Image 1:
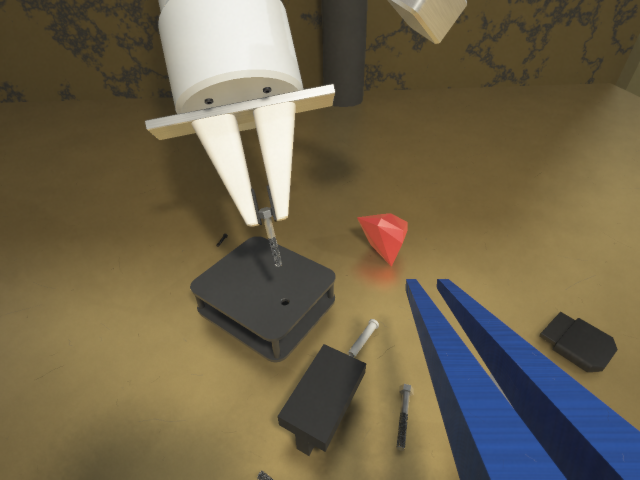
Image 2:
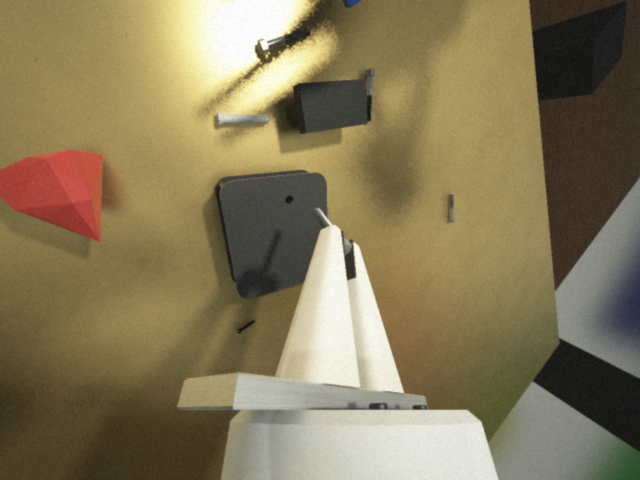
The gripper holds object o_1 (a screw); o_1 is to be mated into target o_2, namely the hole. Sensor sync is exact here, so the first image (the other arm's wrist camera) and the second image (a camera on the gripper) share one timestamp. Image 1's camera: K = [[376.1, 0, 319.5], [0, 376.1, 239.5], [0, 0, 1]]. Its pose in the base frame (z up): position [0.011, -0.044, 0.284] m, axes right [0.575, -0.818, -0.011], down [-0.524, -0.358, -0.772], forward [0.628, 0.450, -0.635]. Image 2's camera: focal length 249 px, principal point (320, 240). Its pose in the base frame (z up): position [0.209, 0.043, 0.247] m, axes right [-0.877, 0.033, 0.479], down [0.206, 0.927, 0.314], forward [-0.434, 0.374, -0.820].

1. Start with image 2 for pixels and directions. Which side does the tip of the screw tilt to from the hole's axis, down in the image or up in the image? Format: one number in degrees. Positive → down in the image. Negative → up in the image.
-17
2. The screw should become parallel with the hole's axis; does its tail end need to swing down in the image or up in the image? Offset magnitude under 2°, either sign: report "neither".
up
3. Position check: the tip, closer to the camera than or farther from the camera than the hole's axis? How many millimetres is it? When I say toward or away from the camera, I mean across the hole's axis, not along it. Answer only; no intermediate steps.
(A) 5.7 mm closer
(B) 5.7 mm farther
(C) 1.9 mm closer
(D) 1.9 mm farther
D
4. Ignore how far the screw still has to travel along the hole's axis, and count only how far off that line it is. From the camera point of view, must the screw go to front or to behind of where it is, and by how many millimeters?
To front, 1.9 mm
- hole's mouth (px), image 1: (284, 301)
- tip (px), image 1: (278, 264)
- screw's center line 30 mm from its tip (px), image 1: (268, 223)
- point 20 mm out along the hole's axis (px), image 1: (282, 282)
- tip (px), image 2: (316, 211)
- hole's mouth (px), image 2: (289, 200)
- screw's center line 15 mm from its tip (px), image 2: (325, 224)
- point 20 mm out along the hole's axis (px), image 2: (300, 205)
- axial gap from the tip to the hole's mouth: 38.1 mm
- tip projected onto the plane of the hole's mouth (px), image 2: (292, 199)
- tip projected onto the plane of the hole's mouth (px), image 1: (282, 303)
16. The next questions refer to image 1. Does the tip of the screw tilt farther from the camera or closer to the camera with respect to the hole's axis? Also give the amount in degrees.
closer, 16°
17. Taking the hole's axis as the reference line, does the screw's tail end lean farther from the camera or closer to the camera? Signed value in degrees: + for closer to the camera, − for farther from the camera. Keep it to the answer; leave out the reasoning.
-16
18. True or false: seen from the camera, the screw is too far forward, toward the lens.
True
